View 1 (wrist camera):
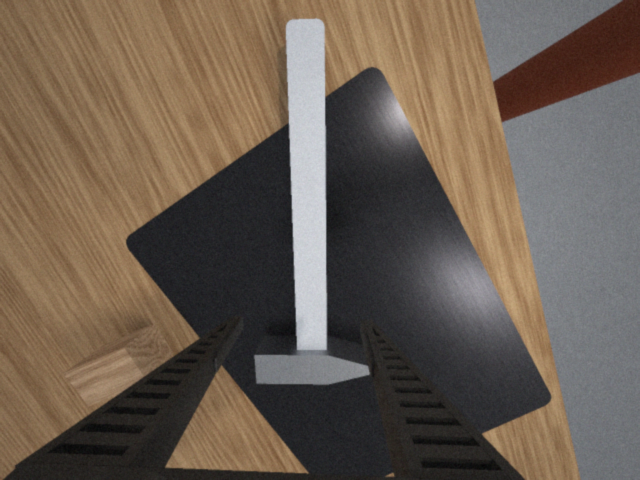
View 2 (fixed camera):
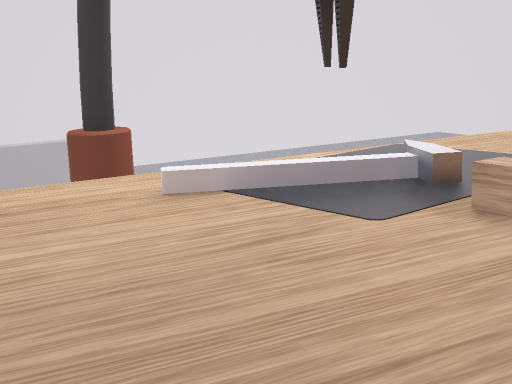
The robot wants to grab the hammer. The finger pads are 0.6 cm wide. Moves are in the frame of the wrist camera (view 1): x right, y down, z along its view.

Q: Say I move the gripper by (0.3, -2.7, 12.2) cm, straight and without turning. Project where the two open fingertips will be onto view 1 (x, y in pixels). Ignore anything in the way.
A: (287, 249) and (342, 250)

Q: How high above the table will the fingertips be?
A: -2.2 cm

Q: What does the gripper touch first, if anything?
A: The table
